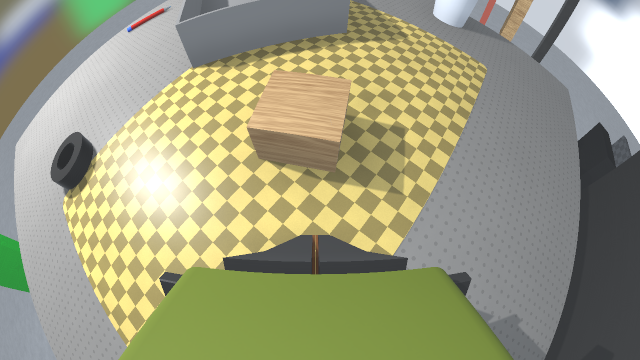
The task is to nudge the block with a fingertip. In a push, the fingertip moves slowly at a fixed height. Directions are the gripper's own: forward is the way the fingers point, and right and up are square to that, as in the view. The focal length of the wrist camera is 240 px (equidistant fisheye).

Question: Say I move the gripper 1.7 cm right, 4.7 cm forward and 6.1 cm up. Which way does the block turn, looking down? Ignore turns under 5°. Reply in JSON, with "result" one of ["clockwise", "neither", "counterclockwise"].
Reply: {"result": "counterclockwise"}

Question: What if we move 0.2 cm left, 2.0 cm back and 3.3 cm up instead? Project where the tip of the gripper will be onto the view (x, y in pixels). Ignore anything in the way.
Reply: (310, 200)

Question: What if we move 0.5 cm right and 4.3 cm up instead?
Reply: (326, 168)
